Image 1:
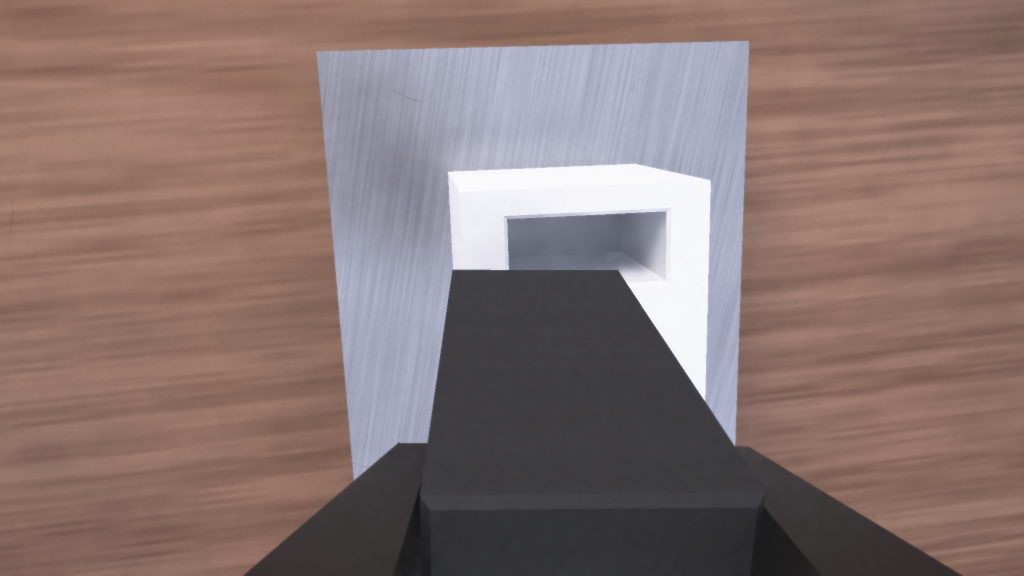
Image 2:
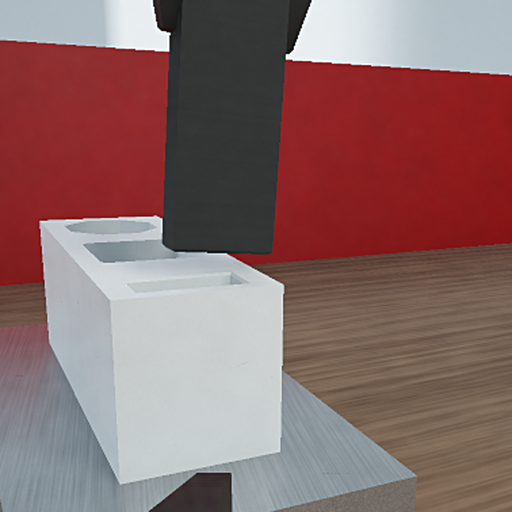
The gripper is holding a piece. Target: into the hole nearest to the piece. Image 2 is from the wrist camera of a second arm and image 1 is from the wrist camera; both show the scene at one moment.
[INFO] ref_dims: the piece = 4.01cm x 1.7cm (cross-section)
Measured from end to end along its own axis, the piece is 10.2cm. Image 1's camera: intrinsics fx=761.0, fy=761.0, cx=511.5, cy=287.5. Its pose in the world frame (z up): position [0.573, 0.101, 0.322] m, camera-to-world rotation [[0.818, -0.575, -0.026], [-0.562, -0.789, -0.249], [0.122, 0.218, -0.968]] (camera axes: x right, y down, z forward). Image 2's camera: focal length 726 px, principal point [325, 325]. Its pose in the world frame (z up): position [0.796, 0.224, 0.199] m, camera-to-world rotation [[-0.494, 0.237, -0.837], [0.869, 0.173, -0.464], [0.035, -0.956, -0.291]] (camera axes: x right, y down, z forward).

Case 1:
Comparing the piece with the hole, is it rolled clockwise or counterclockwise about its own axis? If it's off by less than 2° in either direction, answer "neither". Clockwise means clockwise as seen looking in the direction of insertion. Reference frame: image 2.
clockwise

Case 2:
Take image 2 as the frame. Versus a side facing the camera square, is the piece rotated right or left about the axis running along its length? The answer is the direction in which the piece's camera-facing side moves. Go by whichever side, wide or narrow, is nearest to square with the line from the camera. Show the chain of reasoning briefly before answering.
Across its tip, its midline runs from [170, 249] to [261, 252]
Square to the camera, that would run from [168, 247] to [264, 254]
So it's rolled about 18° right
So: right

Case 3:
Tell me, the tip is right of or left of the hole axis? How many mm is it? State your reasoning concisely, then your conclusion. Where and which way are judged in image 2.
Tip at [217, 251], hole at [186, 281]
Gap along the axis ≈ 8.9 mm
Pushed straight in, it lands at [217, 272]
Its miss has a component of 30.7 px right
Scale that way ≈ 2.61 px/mm
Offset = 30.7 / 2.61 = 11.8 mm
So: 11.8 mm right

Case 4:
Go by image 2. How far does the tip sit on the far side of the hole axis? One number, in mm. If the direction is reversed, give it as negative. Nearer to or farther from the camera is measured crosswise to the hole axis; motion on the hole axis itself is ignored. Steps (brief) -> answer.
Image 2: tip at [217, 251], hole at [186, 281]
Image 1: tip at [534, 301], hole at [589, 251]
Let g be the gap along the axis, d the offset away from image 2's camera, and s the offset to the right in image 2
s ≈ 11.8 mm
In image 2 it looks 12.0 mm out along the axis: 0.97 g + 0.24 d - 0.01 s = 12.0
In image 1 it looks 18.0 mm across the axis (down is positive): 0.93 d + 0.37 s = 18.0
Solving: g = 8.9 mm, d = 14.7 mm
So: 14.7

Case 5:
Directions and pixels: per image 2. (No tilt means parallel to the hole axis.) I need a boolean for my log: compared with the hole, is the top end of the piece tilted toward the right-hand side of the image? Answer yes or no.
yes

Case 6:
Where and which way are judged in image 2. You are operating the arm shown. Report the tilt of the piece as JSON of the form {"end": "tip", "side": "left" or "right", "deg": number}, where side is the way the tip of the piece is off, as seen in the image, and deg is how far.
{"end": "tip", "side": "left", "deg": 4}

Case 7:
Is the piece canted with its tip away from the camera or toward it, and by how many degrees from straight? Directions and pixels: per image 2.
Tip toward the camera, 5°

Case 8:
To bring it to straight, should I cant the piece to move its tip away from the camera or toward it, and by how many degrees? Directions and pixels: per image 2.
Tip away from the camera, 5°
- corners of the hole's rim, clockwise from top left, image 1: [507, 219], [667, 211], [667, 281], [510, 291]
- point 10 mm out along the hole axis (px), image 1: [598, 258]
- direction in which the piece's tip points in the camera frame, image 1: [-0.04, -0.28, 0.96]
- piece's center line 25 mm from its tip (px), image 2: [220, 186]
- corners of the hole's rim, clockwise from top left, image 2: [125, 280], [230, 272], [247, 282], [137, 292]
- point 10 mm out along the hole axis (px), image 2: [186, 255]
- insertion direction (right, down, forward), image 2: [-0.03, 0.96, 0.29]
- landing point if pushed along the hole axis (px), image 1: [529, 293]

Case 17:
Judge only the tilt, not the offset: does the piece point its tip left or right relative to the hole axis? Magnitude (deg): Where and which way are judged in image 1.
5° right

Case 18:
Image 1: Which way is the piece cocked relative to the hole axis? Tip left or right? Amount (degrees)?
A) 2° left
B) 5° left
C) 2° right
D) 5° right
D
